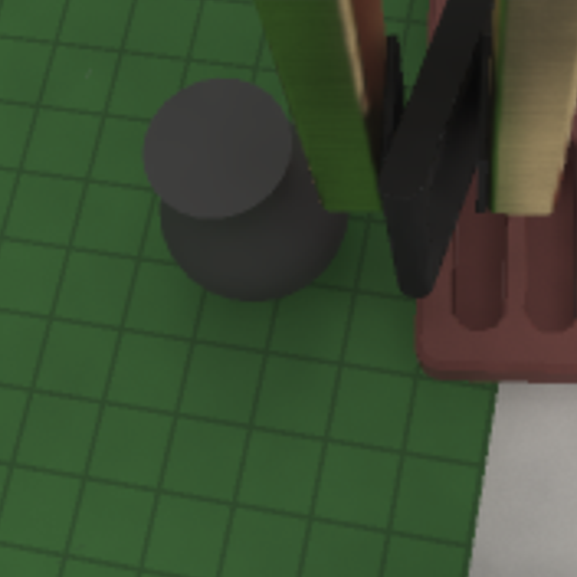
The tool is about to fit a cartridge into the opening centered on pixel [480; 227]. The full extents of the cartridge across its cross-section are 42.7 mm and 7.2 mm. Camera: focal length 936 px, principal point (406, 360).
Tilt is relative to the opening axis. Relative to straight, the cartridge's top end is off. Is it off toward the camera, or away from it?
away
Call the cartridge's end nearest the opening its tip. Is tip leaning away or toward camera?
toward
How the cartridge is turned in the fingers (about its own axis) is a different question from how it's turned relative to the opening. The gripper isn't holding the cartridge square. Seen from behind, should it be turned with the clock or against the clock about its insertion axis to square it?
It should be turned against the clock.
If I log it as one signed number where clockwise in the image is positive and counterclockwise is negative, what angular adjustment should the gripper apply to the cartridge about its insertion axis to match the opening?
-16°
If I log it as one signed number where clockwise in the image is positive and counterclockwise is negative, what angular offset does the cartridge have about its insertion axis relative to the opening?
16°
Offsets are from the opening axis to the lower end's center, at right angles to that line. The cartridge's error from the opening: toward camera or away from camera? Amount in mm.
Toward camera, 2.8 mm.
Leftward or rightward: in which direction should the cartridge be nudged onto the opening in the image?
Rightward
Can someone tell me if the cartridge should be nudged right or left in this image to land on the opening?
It should be nudged right.
